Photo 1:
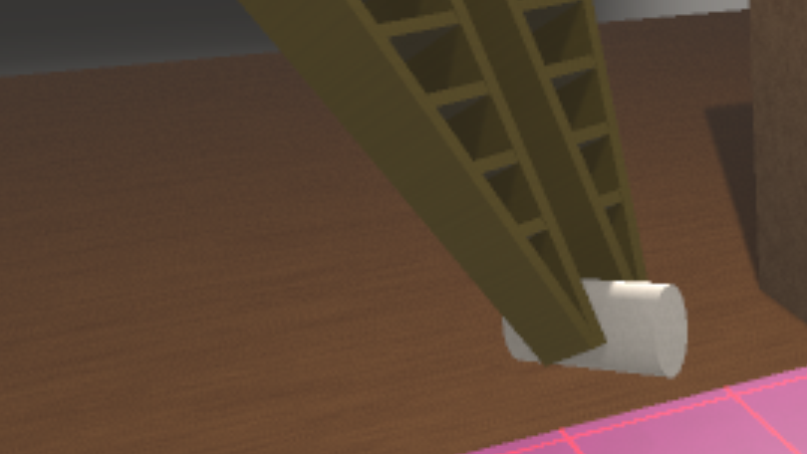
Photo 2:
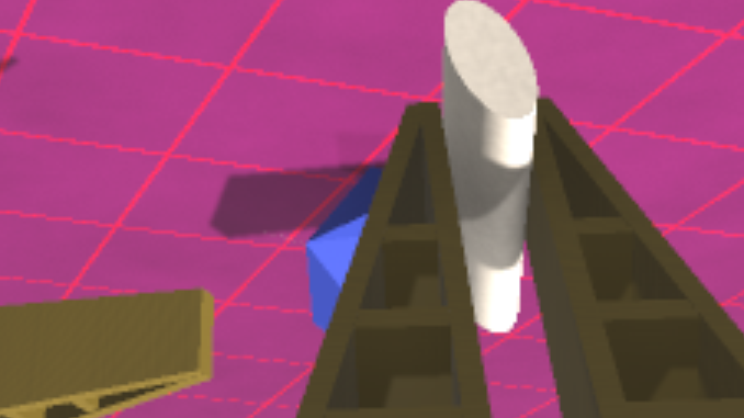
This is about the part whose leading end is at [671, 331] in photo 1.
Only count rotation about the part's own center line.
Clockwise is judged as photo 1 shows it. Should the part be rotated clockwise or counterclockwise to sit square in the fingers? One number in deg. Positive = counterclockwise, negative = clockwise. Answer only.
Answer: 15
